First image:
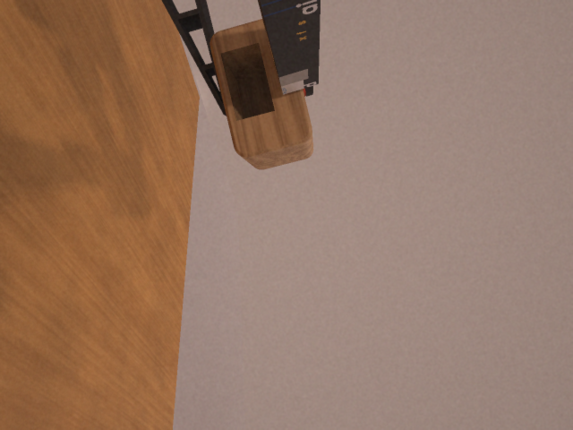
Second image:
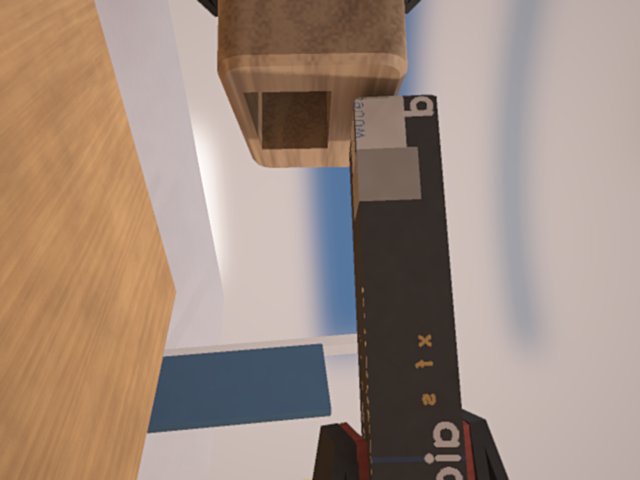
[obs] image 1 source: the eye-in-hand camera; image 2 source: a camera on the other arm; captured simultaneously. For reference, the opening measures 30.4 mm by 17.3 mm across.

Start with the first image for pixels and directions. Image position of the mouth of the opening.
[247, 81]
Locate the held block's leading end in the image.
[291, 57]
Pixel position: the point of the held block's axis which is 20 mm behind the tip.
[288, 35]
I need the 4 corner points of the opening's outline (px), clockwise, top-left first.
[220, 53], [258, 42], [274, 110], [236, 120]
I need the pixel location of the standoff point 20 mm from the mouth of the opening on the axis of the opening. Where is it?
[238, 64]
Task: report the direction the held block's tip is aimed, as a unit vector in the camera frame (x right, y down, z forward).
[0.08, 0.02, 1.00]
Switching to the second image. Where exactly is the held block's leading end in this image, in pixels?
[386, 126]
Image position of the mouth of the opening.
[291, 124]
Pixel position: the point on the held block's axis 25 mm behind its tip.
[392, 238]
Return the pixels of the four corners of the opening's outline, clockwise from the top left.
[243, 92], [331, 90], [327, 148], [262, 149]
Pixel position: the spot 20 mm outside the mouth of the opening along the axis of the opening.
[292, 209]
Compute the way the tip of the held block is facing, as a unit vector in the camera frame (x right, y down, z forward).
[-0.03, -0.99, 0.17]
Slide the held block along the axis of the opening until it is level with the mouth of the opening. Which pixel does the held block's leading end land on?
[385, 115]
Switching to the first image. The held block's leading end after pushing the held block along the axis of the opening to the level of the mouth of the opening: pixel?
[292, 60]
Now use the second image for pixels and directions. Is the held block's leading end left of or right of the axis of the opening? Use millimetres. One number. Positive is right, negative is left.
21.1
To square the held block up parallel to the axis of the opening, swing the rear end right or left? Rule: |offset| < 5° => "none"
none
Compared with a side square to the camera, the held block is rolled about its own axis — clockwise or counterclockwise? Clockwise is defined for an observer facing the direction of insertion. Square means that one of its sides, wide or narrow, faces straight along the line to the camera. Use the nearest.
Clockwise
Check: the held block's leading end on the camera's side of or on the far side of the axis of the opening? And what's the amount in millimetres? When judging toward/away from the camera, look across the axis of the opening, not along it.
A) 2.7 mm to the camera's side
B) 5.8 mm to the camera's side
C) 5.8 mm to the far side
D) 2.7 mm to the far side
A
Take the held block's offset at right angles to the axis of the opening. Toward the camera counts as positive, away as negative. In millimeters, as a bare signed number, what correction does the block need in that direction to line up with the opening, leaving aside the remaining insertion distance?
-2.7
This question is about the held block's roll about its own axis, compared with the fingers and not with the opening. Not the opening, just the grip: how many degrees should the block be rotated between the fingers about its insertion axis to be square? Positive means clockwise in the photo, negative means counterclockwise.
14°
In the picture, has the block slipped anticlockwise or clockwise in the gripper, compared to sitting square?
anticlockwise
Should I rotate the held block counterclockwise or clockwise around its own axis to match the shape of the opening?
Clockwise
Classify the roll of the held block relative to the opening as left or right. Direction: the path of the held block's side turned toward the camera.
Left
